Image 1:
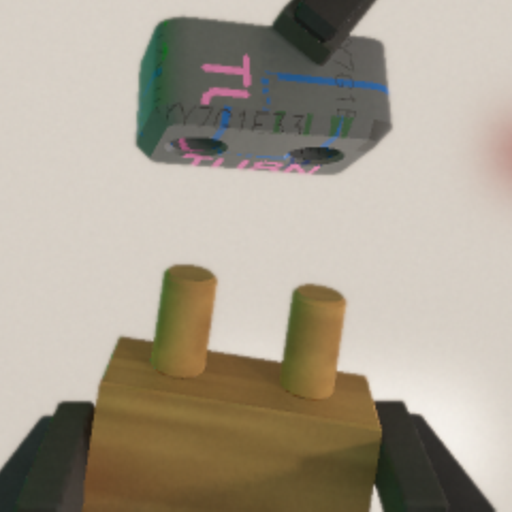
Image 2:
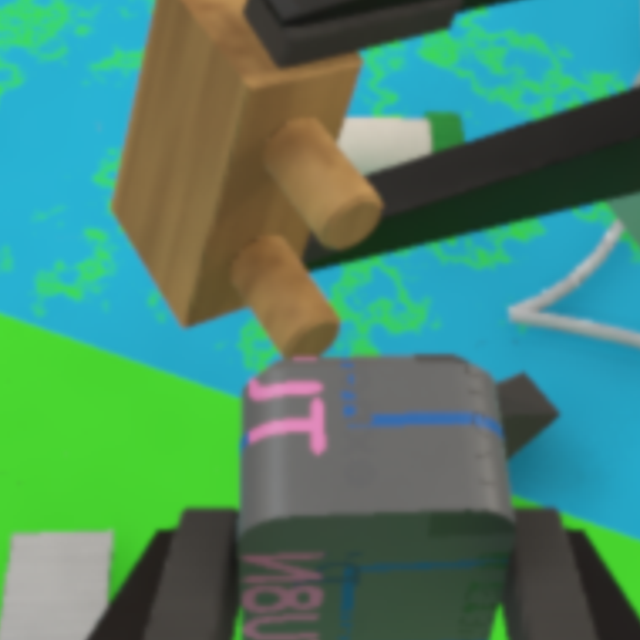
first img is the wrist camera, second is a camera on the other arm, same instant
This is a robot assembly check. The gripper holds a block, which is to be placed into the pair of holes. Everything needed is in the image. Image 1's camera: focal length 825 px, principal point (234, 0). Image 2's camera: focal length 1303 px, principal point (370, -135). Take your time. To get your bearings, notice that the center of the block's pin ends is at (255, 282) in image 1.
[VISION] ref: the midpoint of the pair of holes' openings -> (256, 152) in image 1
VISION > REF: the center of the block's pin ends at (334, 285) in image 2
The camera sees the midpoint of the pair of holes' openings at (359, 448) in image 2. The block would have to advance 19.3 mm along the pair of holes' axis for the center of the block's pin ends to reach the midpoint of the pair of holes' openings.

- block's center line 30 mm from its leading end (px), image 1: (226, 482)
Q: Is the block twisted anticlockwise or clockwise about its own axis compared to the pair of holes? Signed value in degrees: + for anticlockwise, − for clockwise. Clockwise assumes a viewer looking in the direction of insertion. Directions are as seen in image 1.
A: 15
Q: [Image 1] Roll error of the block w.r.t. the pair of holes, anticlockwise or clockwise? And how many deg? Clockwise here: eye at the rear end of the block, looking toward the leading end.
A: anticlockwise, 15°
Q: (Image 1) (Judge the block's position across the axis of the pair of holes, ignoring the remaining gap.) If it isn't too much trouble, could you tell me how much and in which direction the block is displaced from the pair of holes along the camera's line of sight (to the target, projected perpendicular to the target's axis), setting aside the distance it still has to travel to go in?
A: 2 mm away from the camera
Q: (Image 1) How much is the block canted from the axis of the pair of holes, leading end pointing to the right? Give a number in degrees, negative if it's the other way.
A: 9
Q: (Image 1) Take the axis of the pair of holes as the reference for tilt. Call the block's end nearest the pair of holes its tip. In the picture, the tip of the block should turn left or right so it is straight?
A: left
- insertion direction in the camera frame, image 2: [0.06, 0.61, -0.79]
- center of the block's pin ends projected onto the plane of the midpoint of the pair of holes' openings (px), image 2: (341, 448)
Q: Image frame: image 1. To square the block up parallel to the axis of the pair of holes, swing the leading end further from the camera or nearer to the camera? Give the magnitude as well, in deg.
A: further, 28°
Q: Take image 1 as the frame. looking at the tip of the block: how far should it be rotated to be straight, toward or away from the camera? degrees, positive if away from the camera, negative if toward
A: +28°
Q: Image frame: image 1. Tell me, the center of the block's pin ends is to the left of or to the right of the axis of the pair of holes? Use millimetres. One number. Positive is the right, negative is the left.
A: 0
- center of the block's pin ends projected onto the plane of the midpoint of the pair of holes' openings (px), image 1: (253, 155)
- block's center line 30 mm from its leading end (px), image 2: (212, 117)
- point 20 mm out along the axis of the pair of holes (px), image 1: (258, 285)
